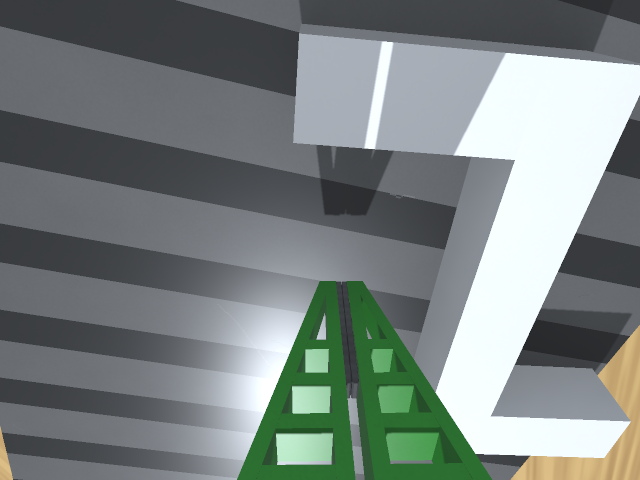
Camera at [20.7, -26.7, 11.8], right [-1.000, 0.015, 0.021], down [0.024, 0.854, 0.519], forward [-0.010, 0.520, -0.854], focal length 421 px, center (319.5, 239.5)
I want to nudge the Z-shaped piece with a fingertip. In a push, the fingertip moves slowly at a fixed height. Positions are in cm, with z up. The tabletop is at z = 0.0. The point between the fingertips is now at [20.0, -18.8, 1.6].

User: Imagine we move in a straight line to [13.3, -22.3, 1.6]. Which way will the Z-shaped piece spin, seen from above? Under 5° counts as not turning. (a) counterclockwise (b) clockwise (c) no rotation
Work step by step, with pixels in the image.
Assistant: The push goes from [340, 288] to [595, 175].
In the image, it goes mostly right.
The center of mass is at [485, 288]. Projected to the push's height, it's at [489, 295].
The push's line passes above the center of mass.
Pushing right, above the center of mass, turns it clockwise.
Answer: b

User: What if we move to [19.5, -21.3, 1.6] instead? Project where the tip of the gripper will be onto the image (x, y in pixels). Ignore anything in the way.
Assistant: [359, 215]

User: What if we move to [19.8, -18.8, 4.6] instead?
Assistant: [356, 364]

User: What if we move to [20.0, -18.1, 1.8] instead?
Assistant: [341, 310]

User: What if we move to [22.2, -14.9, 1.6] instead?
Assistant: [275, 377]
